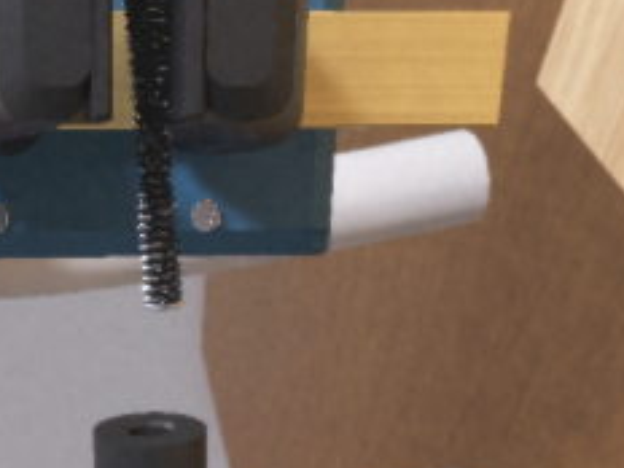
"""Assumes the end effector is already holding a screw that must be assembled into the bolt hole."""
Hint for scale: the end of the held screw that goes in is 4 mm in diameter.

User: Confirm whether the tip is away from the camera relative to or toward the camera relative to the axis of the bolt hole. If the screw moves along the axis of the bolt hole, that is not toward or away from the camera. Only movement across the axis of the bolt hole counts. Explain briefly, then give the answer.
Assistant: Tip at (163, 306), bolt hole at (149, 428)
Gap along the axis ≈ 11.3 mm
Pushed straight in, it lands at (166, 420)
Its miss has a component of 6.9 px away from the camera
Scale that way ≈ 3.04 px/mm
Offset = 6.9 / 3.04 = 2.3 mm
Final answer: away

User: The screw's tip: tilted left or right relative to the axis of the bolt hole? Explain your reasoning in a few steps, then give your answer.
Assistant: Tip at (163, 306)
20 mm back along its center line: (149, 84)
If it were straight, that would be at (158, 83)
The difference has a component of 8.9 px left
At about 11.28 px/mm, that's 8.9 / 11.28 = 0.8 mm
Its rear end leans asin(0.8 / 20) = 2° that way, so its tip points right
Final answer: right
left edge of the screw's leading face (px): (143, 308)
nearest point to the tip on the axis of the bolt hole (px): (146, 311)
